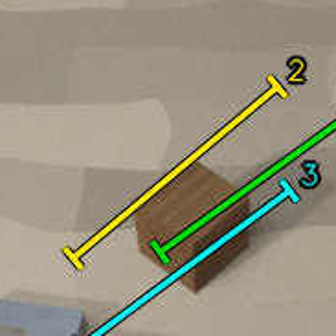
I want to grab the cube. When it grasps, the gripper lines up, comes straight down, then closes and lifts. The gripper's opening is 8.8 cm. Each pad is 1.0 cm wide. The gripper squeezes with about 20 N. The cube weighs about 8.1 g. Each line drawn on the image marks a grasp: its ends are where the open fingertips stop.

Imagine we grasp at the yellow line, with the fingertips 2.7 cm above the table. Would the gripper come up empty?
Yes
